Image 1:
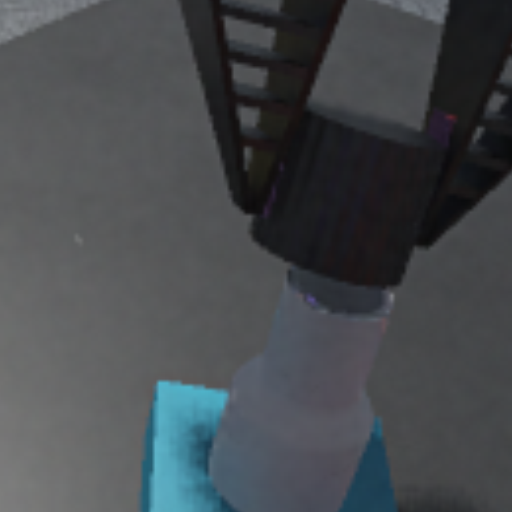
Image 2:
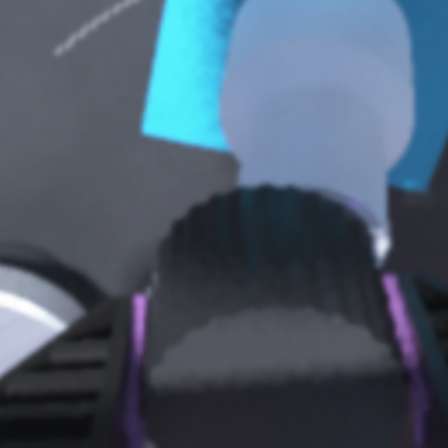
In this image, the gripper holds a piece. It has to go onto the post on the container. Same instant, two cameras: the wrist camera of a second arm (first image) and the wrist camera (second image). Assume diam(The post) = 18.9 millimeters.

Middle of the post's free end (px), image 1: (341, 287)
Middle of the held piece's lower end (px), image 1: (325, 254)
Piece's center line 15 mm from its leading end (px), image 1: (353, 168)
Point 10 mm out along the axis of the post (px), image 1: (357, 236)
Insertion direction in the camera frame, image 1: [-0.15, 0.78, 0.61]
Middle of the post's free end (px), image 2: (309, 243)
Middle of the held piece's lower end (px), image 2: (264, 282)
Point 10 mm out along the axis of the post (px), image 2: (305, 304)
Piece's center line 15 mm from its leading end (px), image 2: (271, 363)
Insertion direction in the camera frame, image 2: [0.04, -0.61, 0.80]
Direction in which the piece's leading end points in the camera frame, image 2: [-0.09, -0.44, 0.90]
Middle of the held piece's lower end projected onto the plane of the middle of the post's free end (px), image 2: (268, 244)
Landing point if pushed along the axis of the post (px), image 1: (315, 286)
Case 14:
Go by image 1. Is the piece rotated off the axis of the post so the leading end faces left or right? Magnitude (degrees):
0.8 deg left
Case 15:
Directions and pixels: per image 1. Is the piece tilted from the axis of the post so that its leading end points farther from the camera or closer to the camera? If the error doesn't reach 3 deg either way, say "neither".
Closer
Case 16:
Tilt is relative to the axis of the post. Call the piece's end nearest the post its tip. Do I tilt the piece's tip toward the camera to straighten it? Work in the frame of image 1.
No.
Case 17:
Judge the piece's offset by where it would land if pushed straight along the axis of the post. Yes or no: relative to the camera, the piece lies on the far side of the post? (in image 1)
No
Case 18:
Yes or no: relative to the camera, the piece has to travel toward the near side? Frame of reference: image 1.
No
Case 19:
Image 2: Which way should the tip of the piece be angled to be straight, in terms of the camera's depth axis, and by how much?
Toward the camera, 11.8°
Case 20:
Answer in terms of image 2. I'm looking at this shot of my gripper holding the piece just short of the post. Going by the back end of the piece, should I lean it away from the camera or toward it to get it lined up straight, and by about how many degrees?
Away from the camera, 11.8°
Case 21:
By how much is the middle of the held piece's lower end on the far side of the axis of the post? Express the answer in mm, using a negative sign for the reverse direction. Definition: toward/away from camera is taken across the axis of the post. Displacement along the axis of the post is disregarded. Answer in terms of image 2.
0.7
